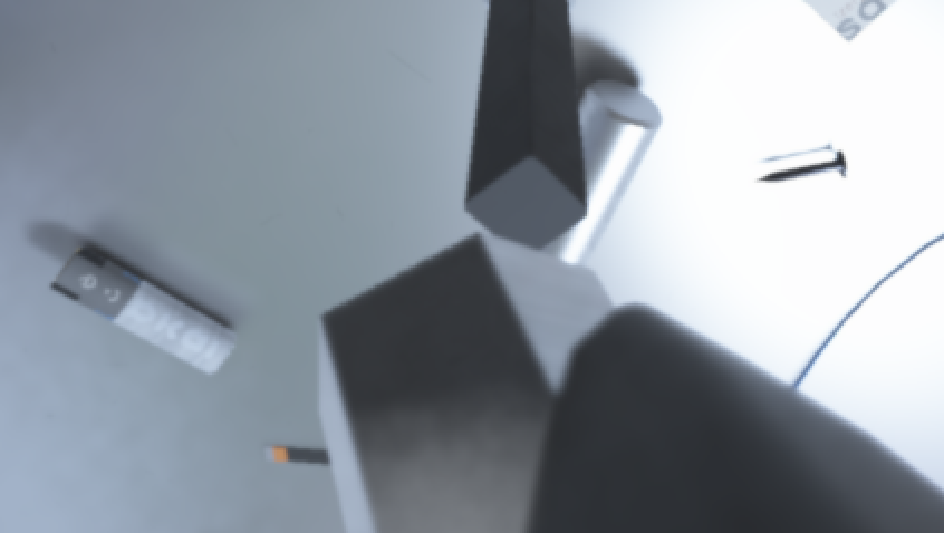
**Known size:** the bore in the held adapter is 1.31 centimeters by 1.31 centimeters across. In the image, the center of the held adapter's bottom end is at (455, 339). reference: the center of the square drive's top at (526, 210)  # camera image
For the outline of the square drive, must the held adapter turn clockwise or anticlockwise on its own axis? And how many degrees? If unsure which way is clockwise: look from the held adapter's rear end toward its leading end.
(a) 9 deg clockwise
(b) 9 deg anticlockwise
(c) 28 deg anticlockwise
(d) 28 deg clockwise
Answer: a
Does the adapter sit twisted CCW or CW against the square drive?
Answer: It sits twisted 9° CCW.
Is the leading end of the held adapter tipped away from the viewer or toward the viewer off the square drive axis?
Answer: Toward
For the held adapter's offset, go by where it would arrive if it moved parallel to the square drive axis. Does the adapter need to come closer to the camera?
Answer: No.
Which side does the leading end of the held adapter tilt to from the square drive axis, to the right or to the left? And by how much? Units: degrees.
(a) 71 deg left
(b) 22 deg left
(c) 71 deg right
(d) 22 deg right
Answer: b
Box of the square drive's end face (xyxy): [460, 154, 592, 261]
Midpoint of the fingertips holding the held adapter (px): (514, 471)
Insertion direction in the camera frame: [0.02, -0.63, 0.78]
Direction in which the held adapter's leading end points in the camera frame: [-0.35, -0.71, 0.61]
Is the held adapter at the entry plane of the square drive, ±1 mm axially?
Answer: No
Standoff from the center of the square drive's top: 32 mm
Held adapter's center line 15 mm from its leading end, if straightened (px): (439, 473)
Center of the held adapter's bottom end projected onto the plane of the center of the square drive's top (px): (475, 162)
